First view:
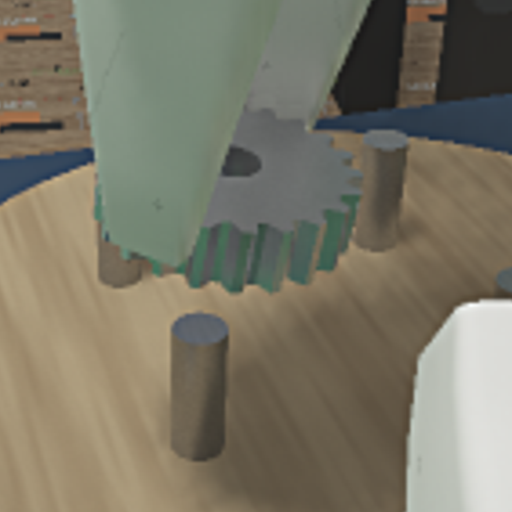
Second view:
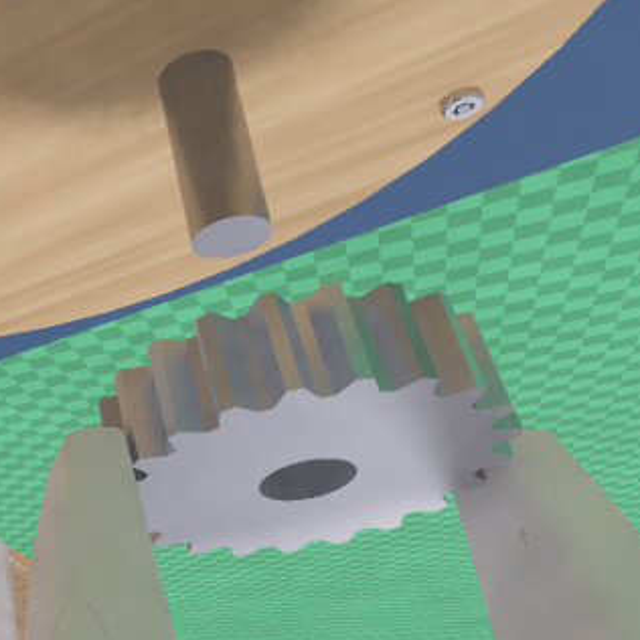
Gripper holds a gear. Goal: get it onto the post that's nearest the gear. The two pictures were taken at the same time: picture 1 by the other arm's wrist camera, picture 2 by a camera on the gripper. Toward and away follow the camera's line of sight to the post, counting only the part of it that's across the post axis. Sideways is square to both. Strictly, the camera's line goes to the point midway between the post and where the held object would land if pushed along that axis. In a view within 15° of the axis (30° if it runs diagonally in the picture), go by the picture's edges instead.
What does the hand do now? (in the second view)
Swing the gear's tail end 3° left and 7° away from the camera, pivoting on its leading end. Shift the gear 1.7 mm left and 2.9 mm away from the camera. Then push it straight on.

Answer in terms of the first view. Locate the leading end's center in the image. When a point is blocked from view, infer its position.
[219, 219]

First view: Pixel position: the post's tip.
[200, 328]

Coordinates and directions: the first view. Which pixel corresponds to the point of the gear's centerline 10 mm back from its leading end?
[227, 172]

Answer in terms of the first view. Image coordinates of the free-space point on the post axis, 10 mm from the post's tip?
[201, 285]

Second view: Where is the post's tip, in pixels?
[231, 237]

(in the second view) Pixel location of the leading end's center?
[281, 393]

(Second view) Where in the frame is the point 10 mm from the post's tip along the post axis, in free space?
[245, 300]

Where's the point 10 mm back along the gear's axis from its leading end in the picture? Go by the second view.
[302, 463]

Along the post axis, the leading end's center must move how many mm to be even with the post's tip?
25.5 mm

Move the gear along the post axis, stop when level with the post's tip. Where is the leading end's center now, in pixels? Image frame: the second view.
[242, 224]

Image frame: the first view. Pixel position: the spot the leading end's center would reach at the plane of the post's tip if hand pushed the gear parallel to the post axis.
[215, 333]

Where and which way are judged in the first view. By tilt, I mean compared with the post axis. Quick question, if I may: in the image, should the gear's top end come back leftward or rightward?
It should come back 7° leftward.
